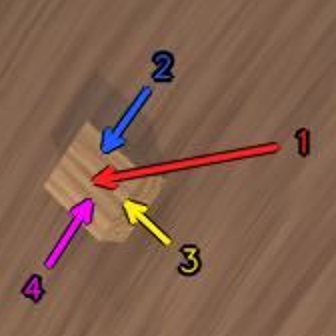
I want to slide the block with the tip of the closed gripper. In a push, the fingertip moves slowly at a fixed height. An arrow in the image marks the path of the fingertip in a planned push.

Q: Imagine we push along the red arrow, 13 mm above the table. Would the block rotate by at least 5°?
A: Yes
